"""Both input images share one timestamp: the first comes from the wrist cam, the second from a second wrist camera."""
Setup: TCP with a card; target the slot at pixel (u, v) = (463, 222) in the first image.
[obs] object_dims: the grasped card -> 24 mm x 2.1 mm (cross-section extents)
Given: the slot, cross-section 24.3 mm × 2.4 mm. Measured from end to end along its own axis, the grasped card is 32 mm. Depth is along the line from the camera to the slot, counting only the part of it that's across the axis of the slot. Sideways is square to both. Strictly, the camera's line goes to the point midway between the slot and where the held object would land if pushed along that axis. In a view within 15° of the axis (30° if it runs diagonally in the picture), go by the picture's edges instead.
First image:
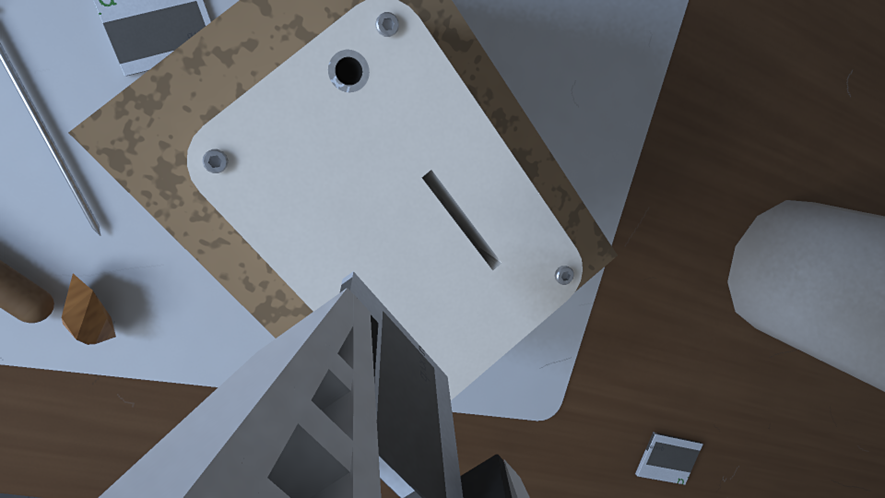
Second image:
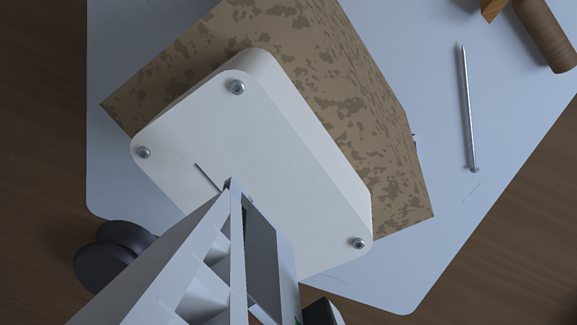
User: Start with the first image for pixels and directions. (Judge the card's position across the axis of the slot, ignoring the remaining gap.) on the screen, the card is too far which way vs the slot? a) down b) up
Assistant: a
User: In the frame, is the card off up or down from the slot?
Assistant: down
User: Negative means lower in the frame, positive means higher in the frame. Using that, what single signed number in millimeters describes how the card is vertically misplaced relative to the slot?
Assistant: -11.7 mm
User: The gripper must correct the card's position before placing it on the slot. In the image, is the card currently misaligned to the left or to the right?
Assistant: To the left
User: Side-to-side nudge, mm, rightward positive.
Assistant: 17.9 mm
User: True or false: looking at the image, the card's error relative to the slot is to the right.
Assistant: False
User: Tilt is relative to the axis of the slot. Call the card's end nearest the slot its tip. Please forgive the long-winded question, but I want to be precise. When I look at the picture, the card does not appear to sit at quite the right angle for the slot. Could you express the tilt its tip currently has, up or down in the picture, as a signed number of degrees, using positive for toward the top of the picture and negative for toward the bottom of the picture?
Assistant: +8°
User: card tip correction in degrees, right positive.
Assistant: -12
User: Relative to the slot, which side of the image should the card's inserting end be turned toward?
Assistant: Left
